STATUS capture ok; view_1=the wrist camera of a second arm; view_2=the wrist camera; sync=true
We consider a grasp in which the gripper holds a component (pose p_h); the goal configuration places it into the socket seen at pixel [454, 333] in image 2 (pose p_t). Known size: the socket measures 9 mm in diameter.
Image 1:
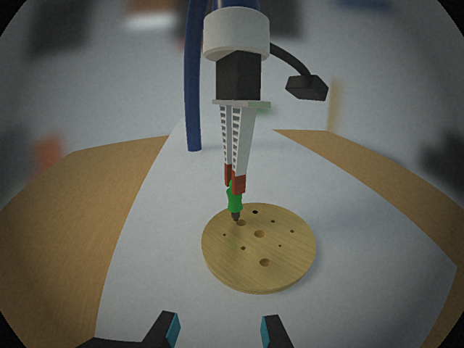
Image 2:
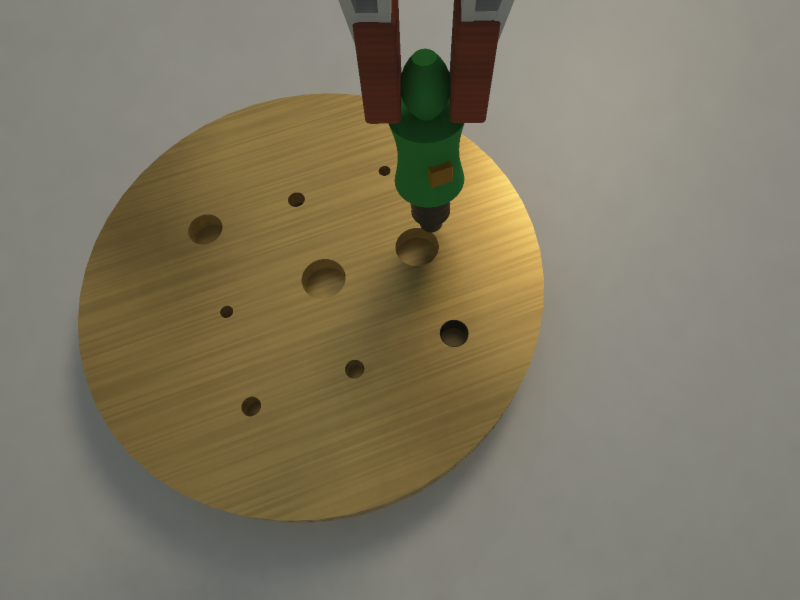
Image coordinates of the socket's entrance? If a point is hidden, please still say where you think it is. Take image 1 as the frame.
(255, 212)

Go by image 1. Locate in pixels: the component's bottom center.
(235, 219)

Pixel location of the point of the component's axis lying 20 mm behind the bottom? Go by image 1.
(235, 209)

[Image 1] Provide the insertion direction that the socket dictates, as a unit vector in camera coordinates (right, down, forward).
[0.00, 0.89, 0.45]

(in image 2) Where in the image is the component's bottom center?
(431, 224)

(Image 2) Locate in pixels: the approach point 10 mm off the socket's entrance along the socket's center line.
(455, 322)

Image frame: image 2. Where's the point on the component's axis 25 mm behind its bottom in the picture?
(429, 178)

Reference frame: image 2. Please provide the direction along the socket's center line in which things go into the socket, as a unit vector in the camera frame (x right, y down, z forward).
[0.04, 0.40, 0.91]

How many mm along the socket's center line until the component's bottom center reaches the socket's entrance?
4.8 mm

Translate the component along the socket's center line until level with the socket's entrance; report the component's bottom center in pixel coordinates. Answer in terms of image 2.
(431, 230)

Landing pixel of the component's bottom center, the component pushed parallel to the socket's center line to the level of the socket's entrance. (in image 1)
(235, 221)

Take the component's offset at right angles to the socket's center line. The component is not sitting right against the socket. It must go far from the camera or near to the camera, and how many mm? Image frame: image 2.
Near to the camera, by 38.1 mm.

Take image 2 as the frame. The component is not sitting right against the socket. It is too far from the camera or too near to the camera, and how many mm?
Too far from the camera, by 38.1 mm.

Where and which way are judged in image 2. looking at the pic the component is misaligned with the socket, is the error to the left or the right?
to the left

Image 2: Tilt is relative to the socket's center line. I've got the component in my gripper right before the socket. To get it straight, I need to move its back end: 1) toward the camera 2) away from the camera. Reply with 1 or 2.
1

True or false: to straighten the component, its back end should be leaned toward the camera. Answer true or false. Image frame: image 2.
true

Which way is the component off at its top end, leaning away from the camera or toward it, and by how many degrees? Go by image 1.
Toward the camera, 4°

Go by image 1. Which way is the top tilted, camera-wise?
Toward the camera.
